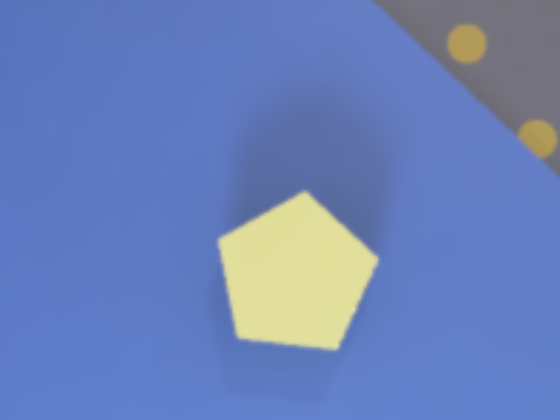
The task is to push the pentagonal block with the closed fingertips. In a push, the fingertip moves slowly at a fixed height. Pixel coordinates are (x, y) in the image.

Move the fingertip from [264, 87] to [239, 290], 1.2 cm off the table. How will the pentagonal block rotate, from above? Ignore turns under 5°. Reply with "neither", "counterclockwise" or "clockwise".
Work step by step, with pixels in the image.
In the image, it goes mostly down.
The center of mass is at [296, 277].
The push's line passes left of the center of mass.
Pushing down, left of the center of mass, turns it counterclockwise.
Answer: counterclockwise
